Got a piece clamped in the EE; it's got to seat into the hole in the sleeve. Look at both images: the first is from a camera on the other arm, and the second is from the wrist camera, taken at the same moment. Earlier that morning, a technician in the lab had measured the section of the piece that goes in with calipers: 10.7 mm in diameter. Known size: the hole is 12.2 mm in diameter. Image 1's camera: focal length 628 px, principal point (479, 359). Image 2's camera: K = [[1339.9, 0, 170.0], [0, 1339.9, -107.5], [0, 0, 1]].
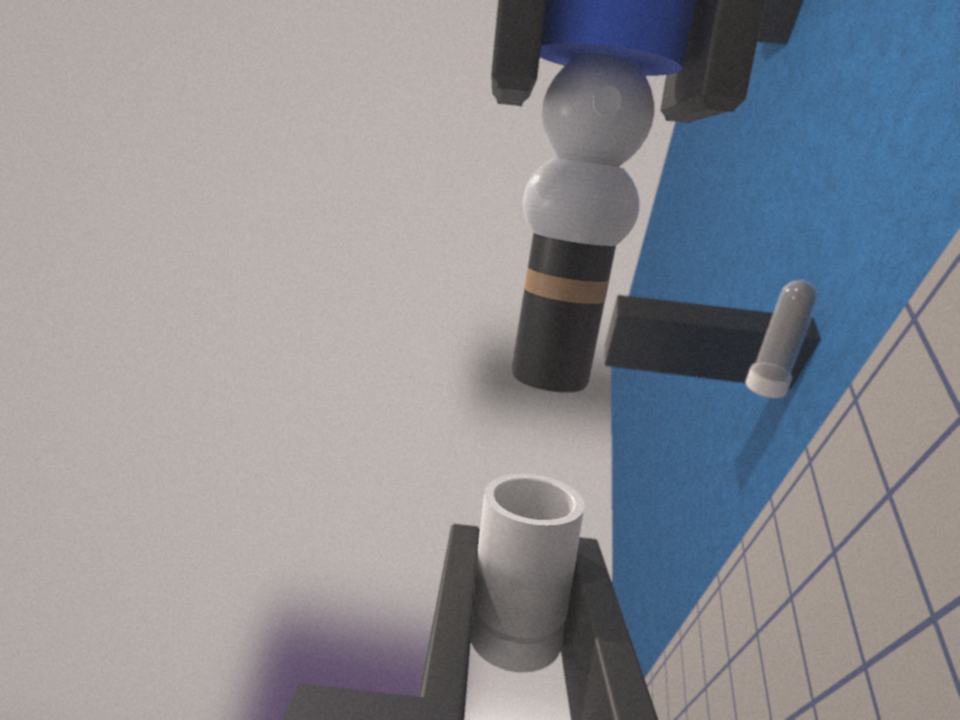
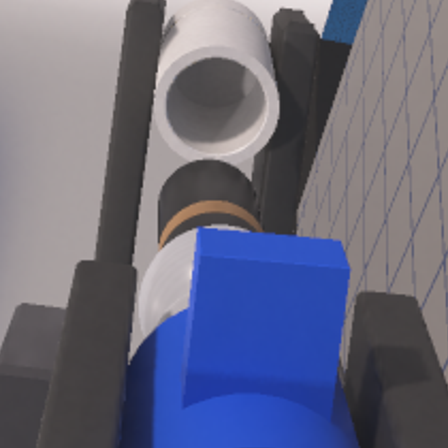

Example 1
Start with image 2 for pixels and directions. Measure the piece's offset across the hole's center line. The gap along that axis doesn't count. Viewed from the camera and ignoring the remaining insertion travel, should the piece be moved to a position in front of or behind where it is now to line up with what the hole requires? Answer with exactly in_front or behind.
in_front
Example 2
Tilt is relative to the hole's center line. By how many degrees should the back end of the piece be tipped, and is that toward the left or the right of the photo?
2°, toward the left.
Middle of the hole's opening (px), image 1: (534, 497)
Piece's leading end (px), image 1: (549, 379)
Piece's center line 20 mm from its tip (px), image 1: (575, 231)
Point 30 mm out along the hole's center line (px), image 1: (560, 306)
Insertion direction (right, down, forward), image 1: [-0.10, 0.95, 0.29]
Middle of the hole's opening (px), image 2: (216, 106)
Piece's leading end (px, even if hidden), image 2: (207, 204)
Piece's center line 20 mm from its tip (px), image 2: (217, 289)
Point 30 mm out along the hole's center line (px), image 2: (219, 200)
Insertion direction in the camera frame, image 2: [0.02, -0.15, 0.99]
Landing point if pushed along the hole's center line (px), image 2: (206, 140)
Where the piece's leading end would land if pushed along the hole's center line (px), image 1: (531, 512)
